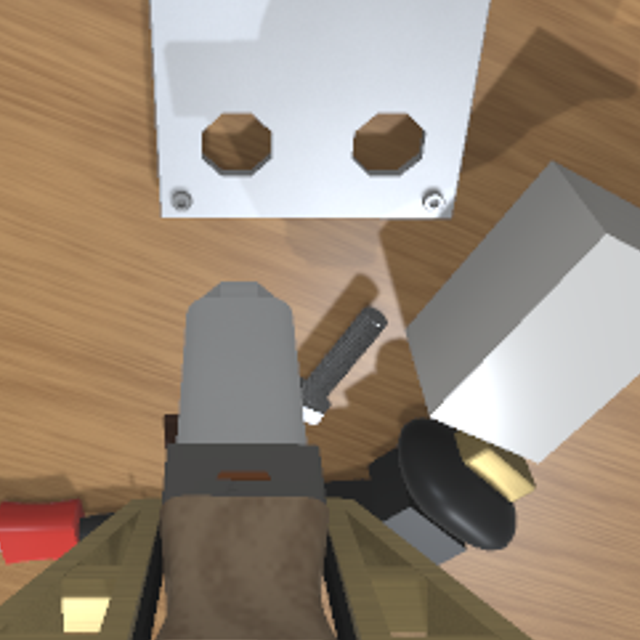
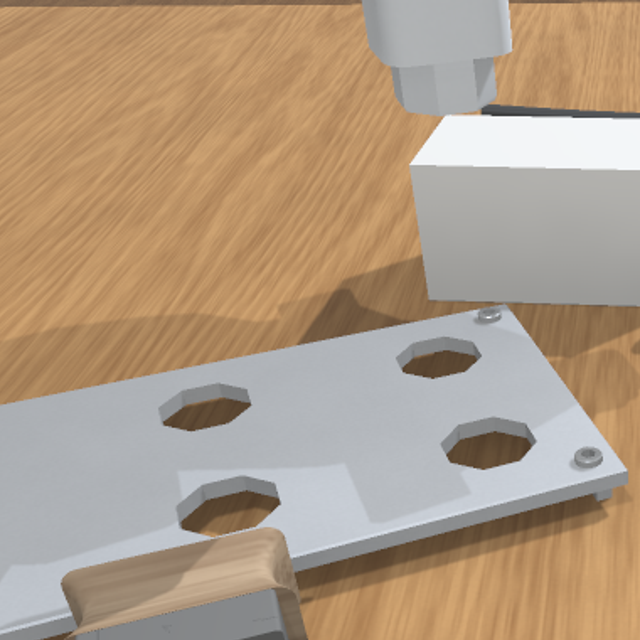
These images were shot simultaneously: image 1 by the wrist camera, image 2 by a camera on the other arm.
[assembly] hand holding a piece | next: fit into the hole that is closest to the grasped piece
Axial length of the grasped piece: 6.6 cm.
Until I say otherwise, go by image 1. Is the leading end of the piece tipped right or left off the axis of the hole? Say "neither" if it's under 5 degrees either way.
neither
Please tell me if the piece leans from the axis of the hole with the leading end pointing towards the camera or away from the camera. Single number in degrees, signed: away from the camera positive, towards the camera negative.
0
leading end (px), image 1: (238, 314)
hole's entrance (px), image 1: (236, 145)
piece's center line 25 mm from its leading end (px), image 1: (240, 424)
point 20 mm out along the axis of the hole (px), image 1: (237, 187)
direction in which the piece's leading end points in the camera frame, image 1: [0.02, -0.54, 0.84]
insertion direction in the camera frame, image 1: [0.02, -0.54, 0.84]
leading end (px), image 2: (446, 100)
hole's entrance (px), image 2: (488, 442)
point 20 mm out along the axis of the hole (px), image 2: (477, 348)
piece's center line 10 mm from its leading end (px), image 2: (438, 33)
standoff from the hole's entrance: 63.6 mm
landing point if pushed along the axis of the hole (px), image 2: (488, 442)
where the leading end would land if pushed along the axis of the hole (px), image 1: (236, 146)
